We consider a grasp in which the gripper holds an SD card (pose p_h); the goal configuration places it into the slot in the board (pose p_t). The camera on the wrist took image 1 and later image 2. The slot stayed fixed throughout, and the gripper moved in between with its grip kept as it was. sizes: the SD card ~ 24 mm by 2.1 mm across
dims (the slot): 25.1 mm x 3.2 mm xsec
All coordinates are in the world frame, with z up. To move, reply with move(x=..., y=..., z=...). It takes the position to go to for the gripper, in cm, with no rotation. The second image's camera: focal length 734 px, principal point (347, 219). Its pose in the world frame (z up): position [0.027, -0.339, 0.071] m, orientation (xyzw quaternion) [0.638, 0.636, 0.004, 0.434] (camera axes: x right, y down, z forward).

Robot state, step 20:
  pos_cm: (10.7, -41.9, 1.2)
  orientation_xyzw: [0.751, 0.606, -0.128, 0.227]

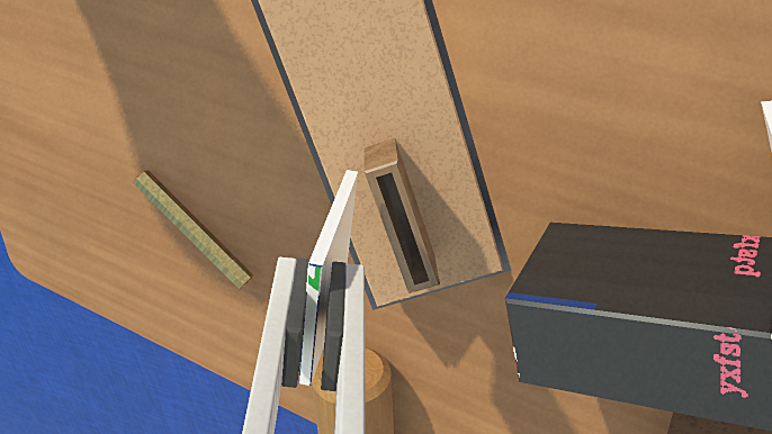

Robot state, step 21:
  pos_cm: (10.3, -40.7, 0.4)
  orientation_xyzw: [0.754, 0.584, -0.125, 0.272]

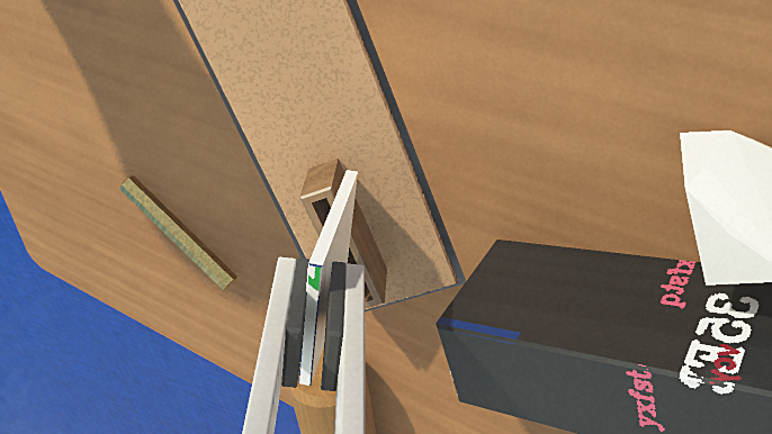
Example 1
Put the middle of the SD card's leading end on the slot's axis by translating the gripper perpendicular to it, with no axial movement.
move(x=11.0, y=-40.8, z=0.6)

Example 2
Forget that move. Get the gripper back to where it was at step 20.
move(x=10.7, y=-41.9, z=1.2)
